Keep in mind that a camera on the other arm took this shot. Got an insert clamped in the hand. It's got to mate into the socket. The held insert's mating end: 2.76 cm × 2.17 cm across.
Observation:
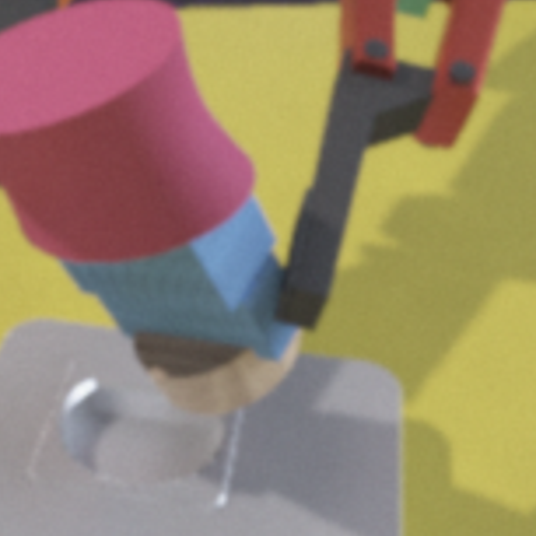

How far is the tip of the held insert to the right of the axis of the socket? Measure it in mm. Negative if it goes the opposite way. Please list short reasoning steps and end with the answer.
Tip at (230, 355), socket at (143, 423)
Gap along the axis ≈ 18.9 mm
Pushed straight in, it lands at (223, 431)
Its miss has a component of 80.8 px right
Scale that way ≈ 5.21 px/mm
Offset = 80.8 / 5.21 = 15.5 mm
So: 15.5
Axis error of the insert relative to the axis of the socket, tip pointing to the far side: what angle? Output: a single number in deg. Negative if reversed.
7
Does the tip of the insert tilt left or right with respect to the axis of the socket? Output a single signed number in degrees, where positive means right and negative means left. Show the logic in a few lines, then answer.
Tip at (230, 355)
50 mm back along its center line: (89, 134)
If it were straight, that would be at (253, 85)
The difference has a component of 162.3 px left
At about 7.02 px/mm, that's 162.3 / 7.02 = 23.1 mm
Its back end leans asin(23.1 / 50) = 28° that way, so its tip points right
So: 28
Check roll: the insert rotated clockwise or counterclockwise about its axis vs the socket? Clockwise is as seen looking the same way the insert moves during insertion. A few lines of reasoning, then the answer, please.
Across its tip, its midline runs from (202, 400) to (256, 312)
Matched to the socket, that would run from (224, 400) to (236, 313)
So it's rolled about 24° clockwise
So: clockwise
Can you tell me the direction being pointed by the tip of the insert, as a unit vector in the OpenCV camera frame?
[0.44, 0.60, 0.67]
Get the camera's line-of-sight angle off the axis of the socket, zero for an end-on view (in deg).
46°
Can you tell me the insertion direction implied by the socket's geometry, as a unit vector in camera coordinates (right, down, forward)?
[-0.03, 0.74, 0.67]
